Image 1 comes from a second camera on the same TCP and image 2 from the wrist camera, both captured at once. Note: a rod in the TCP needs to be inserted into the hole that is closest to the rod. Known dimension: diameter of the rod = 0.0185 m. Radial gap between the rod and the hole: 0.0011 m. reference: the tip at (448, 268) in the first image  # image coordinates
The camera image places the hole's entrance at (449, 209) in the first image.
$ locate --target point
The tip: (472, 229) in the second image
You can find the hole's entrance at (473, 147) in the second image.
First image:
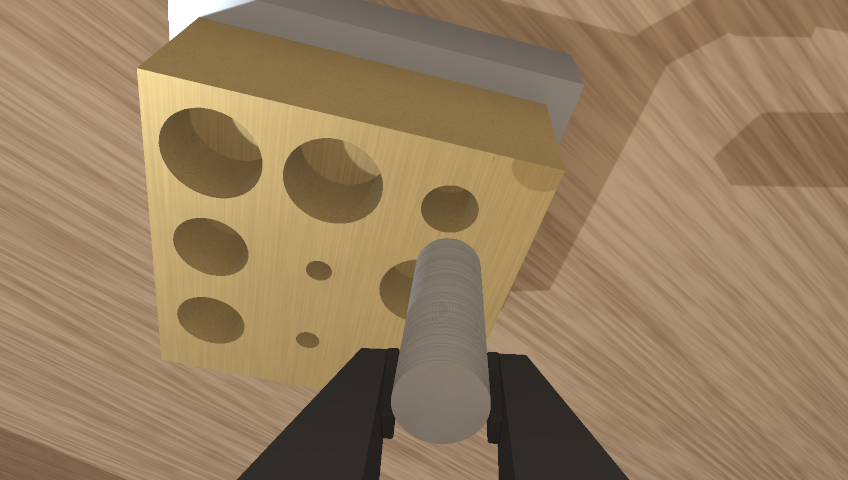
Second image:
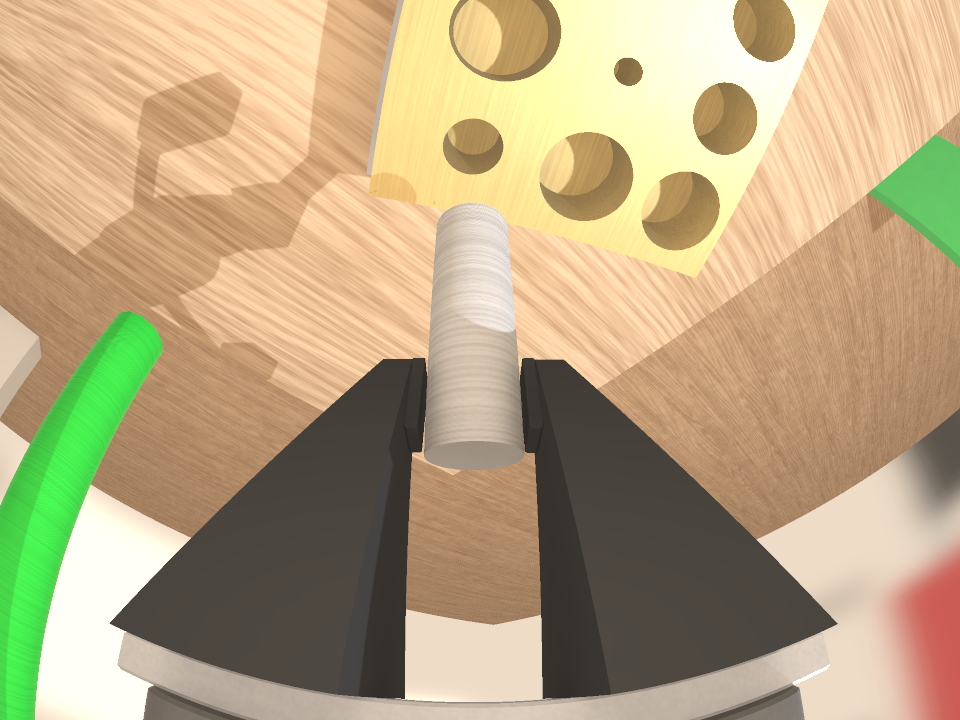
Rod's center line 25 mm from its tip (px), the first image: (445, 311)
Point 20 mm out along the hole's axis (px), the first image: (448, 244)
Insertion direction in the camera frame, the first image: [0.05, -0.62, 0.79]
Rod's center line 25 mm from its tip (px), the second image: (472, 304)
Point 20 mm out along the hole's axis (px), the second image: (472, 163)
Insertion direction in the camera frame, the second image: [-0.01, -0.69, 0.72]
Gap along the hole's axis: 4.5 cm
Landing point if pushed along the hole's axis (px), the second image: (473, 175)
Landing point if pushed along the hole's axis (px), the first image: (450, 183)
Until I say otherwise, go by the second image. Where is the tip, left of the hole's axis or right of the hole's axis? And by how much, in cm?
0.0 cm
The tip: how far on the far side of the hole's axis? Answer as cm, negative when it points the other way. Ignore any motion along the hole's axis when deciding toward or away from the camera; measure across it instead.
+1.1
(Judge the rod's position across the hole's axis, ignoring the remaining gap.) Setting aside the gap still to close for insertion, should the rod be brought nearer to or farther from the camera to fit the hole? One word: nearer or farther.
nearer
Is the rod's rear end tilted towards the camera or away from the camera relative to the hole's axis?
Away
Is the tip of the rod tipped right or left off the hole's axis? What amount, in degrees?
1° left
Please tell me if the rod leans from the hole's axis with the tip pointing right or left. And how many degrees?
1° left
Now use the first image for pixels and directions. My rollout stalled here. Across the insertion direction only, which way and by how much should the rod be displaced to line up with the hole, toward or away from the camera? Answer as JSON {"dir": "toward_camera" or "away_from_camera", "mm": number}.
{"dir": "away_from_camera", "mm": 11}
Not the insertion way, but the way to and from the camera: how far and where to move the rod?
11 mm farther from the camera
